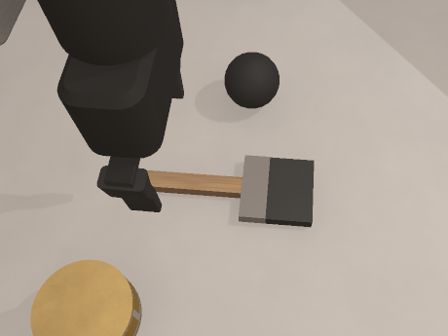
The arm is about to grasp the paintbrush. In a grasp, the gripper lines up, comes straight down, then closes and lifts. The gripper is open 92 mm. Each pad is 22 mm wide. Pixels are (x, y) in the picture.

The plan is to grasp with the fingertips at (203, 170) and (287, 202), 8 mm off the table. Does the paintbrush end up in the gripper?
No
